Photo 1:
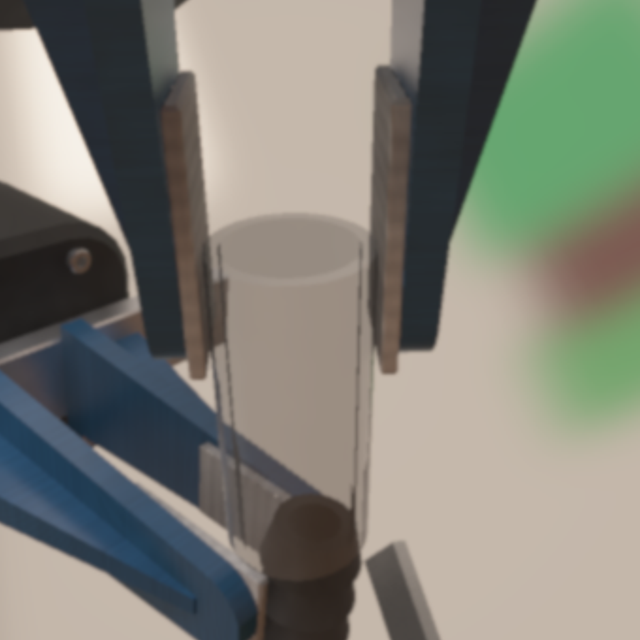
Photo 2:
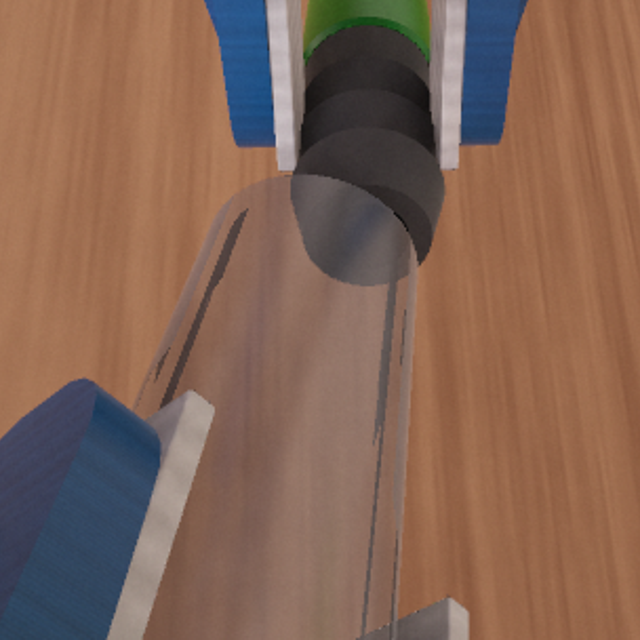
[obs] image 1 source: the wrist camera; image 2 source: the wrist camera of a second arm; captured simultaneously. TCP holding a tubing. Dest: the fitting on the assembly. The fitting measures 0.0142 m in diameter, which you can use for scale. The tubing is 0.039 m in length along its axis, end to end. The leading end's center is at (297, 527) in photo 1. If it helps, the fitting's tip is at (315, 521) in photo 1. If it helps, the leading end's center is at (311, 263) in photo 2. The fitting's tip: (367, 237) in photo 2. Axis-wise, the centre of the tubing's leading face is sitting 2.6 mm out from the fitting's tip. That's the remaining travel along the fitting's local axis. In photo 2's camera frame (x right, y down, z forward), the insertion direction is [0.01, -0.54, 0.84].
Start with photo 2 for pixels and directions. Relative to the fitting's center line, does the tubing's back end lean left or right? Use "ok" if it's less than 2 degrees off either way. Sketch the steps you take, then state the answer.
Leading end at (311, 263)
30 mm back along its center line: (228, 609)
If it were straight, that would be at (280, 632)
The difference has a component of 51.3 px left
At about 18.76 px/mm, that's 51.3 / 18.76 = 2.7 mm
Its back end leans asin(2.7 / 30) = 5° that way, so its leading end points right
Final answer: left
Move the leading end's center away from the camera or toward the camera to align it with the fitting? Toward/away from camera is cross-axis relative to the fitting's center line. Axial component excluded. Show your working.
Photo 2: leading end at (311, 263), fitting at (367, 237)
Photo 1: leading end at (297, 527), fitting at (315, 521)
Let g be the gap along the axis, d the offset away from photo 2's camera, and s the offset to the right in photo 2
s ≈ -4.7 mm
In photo 2 it looks 2.2 mm out along the axis: 0.63 g + 0.77 d + 0.04 s = 2.2
In photo 1 it looks -1.0 mm out along the axis: 0.73 g - 0.42 d + 0.54 s = -1.0
Solving: g = 2.6 mm, d = 0.9 mm
Final answer: toward
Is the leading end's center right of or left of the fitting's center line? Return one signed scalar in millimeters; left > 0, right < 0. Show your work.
Leading end at (311, 263), fitting at (367, 237)
Gap along the axis ≈ 2.6 mm
Pushed straight on, it lands at (312, 243)
Its miss has a component of 54.5 px left
Scale that way ≈ 11.69 px/mm
Offset = 54.5 / 11.69 = 4.7 mm
Final answer: 4.7
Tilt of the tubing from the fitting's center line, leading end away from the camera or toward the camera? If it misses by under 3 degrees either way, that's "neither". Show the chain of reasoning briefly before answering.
Leading end at (311, 263)
30 mm back along its center line: (228, 609)
If it were straight, that would be at (280, 632)
The difference has a component of 18.8 px toward the camera
At about 10.11 px/mm, that's 18.8 / 10.11 = 1.9 mm
Its back end leans asin(1.9 / 30) = 4° that way, so its leading end points away from the camera
Final answer: away
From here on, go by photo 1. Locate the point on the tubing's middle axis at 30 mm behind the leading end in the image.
(291, 322)
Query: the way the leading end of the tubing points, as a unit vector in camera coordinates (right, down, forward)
[0.03, 0.86, 0.52]
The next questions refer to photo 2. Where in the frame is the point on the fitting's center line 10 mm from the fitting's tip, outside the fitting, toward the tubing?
(367, 321)
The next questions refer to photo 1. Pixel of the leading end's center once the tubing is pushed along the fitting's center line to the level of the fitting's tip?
(295, 542)
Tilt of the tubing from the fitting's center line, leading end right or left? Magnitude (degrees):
right, 6 degrees
